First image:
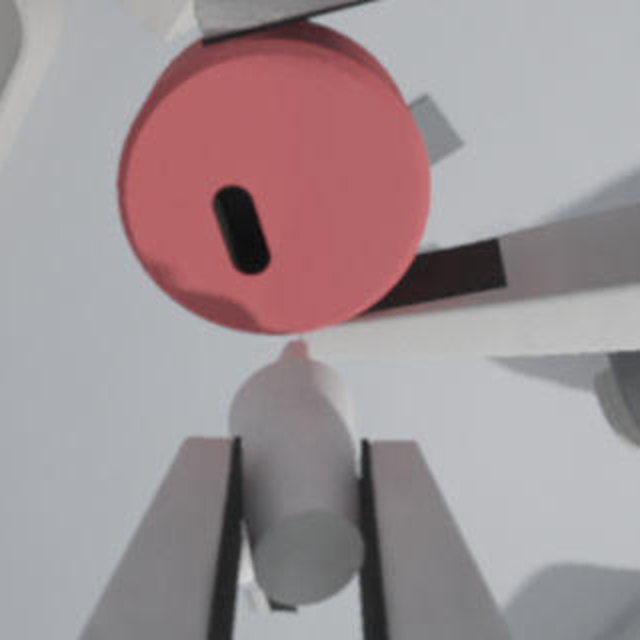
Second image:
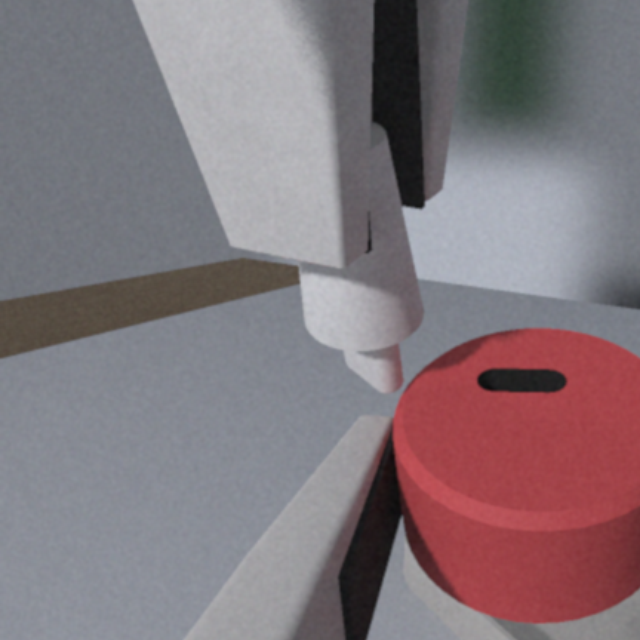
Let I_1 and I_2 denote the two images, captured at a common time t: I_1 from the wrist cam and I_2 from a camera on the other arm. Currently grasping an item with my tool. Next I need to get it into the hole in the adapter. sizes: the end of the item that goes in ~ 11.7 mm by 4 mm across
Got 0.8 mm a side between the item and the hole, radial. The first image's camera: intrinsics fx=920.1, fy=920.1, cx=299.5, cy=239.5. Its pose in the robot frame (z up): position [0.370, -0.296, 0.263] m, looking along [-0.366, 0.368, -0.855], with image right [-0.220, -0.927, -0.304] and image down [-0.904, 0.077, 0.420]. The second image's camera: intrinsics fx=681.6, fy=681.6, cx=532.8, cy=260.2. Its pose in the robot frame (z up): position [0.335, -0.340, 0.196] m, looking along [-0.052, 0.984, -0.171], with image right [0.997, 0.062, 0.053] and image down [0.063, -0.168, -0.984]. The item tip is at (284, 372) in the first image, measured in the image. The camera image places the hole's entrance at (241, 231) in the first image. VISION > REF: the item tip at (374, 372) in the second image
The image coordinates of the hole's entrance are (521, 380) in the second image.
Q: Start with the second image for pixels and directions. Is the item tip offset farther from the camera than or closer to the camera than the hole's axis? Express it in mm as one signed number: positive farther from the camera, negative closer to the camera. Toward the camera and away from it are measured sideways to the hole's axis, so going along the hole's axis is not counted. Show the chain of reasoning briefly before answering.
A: The second image: tip at (374, 372), hole at (521, 380)
The first image: tip at (284, 372), hole at (241, 231)
Let g be the gap along the axis, d the offset away from the second image's camera, and s the offset to the right in the second image
s ≈ -21.5 mm
In the second image it looks 1.1 mm out along the axis: 0.79 g + 0.61 d + 0.08 s = 1.1
In the first image it looks 8.3 mm across the axis (right is positive): -0.83 d - 0.55 s = 8.3
Solving: g = 0.3 mm, d = 4.2 mm
So: 4.2
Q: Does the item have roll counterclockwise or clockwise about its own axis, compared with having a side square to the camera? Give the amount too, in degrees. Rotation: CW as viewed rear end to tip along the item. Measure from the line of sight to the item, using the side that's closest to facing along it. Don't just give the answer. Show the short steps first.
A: Across its tip, its midline runs from (363, 379) to (384, 366)
Square to the camera, that would run from (361, 375) to (387, 370)
So it's rolled about 30° counterclockwise
So: 30 deg counterclockwise
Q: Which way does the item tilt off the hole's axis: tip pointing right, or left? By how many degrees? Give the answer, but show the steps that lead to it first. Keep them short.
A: Tip at (374, 372)
10 mm back along its center line: (365, 318)
If it were straight, that would be at (367, 315)
The difference has a component of 1.2 px left
At about 7.27 px/mm, that's 1.2 / 7.27 = 0.2 mm
Its rear end leans asin(0.2 / 10) = 1° that way, so its tip points right
So: 1 deg right
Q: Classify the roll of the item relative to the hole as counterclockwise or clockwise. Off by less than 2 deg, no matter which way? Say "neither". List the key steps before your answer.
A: Across its tip, its midline runs from (363, 379) to (384, 366)
Matched to the hole, that would run from (371, 381) to (377, 364)
So it's rolled about 42° clockwise
So: clockwise
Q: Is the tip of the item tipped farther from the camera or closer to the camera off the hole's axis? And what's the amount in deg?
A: 4 deg farther
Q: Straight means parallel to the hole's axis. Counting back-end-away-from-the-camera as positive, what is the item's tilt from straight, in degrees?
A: -4 degrees
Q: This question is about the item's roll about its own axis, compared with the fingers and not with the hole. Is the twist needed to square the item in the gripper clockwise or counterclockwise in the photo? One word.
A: counterclockwise
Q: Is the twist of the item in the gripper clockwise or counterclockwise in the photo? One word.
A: clockwise
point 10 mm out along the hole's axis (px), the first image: (238, 263)
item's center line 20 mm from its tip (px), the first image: (295, 458)
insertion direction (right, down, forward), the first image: [-0.01, -0.39, 0.92]
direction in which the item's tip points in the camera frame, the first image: [-0.08, -0.38, 0.92]
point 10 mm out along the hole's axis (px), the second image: (521, 323)
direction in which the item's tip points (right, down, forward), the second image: [0.00, 0.85, 0.53]
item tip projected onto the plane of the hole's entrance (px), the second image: (374, 374)
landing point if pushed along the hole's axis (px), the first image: (284, 371)
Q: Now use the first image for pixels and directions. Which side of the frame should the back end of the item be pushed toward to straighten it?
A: Left
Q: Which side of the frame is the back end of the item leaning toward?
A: Right
